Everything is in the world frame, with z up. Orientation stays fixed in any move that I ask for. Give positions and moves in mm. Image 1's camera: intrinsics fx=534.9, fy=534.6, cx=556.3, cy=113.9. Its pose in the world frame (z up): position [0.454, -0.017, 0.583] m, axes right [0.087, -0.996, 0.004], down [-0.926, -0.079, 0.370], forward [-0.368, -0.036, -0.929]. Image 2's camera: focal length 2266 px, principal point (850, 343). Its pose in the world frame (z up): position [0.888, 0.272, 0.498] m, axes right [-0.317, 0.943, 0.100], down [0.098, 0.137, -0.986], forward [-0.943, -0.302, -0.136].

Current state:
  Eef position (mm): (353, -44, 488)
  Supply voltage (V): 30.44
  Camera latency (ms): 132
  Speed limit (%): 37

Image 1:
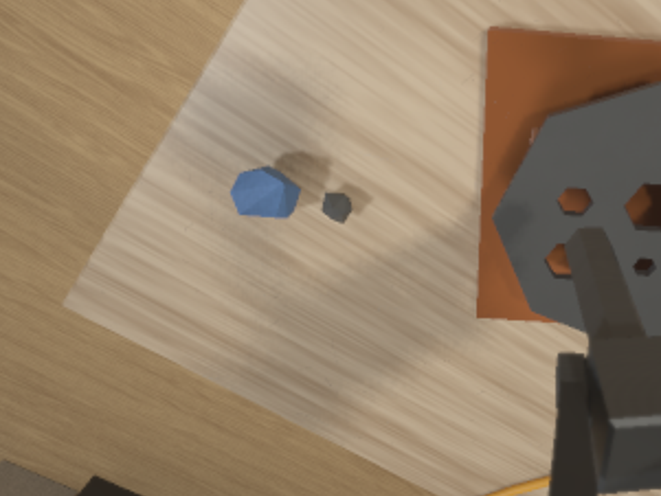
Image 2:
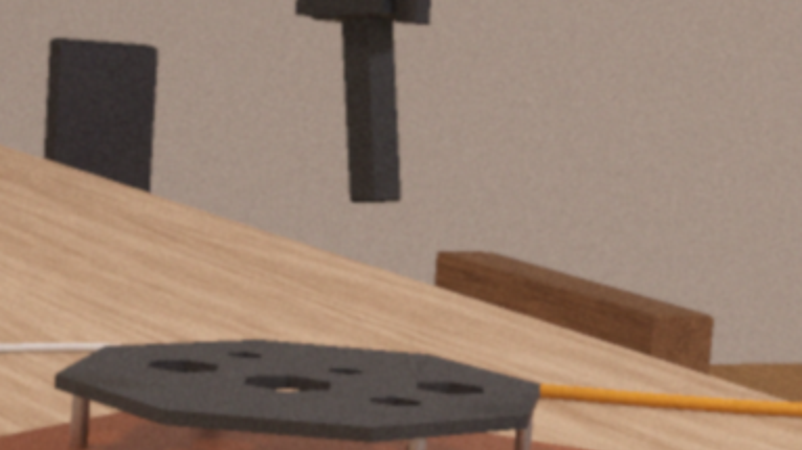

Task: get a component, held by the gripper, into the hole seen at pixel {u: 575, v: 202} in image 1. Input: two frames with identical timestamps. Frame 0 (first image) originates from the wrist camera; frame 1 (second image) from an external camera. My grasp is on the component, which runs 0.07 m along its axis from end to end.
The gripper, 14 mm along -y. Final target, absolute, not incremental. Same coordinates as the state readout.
(353, -58, 488)

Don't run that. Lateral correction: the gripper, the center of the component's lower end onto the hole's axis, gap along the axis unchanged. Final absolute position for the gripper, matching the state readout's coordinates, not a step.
(334, -44, 488)
